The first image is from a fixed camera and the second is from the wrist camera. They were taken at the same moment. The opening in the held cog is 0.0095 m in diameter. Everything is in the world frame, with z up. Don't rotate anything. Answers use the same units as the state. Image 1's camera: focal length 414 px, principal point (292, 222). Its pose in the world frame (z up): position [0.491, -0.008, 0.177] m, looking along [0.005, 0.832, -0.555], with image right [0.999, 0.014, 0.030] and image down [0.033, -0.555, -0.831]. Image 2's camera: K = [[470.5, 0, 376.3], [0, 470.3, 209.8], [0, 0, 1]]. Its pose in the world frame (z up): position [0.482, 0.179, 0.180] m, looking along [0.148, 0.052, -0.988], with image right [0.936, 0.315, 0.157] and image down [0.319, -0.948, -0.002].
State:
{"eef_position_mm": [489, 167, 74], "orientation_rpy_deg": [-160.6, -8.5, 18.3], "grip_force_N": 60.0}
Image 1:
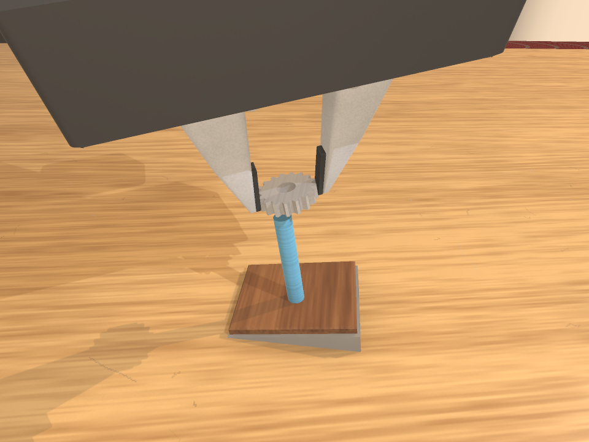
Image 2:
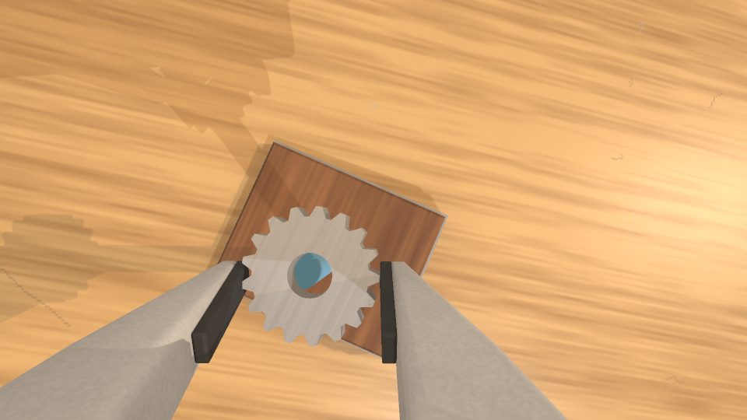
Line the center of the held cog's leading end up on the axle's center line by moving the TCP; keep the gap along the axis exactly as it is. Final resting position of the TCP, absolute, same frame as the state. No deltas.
[485, 166, 73]
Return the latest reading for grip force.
60.0 N
